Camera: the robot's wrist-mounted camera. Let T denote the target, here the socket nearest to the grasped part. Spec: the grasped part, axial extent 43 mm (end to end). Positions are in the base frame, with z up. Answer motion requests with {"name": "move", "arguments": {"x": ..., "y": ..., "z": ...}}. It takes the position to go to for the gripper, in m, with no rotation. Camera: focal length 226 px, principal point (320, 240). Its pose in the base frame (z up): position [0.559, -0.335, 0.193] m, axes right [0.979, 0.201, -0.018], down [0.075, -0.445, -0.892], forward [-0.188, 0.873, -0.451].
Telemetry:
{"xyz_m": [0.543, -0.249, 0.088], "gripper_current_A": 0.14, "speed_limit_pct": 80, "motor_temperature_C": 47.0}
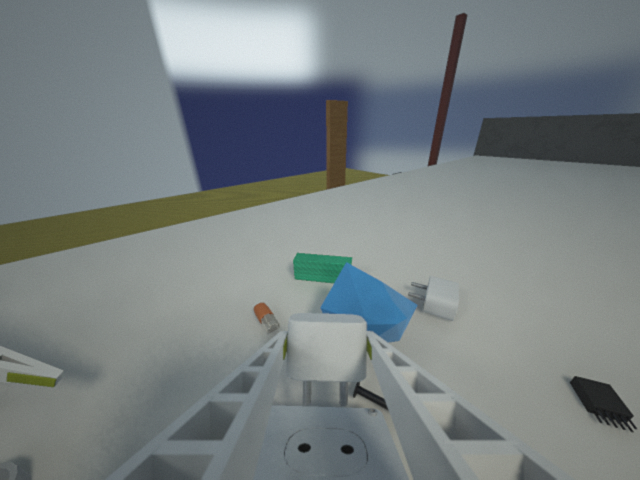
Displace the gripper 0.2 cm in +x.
{"name": "move", "arguments": {"x": 0.545, "y": -0.249, "z": 0.088}}

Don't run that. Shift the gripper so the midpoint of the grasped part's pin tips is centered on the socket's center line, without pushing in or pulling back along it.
{"name": "move", "arguments": {"x": 0.546, "y": -0.261, "z": 0.097}}

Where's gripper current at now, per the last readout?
0.14 A
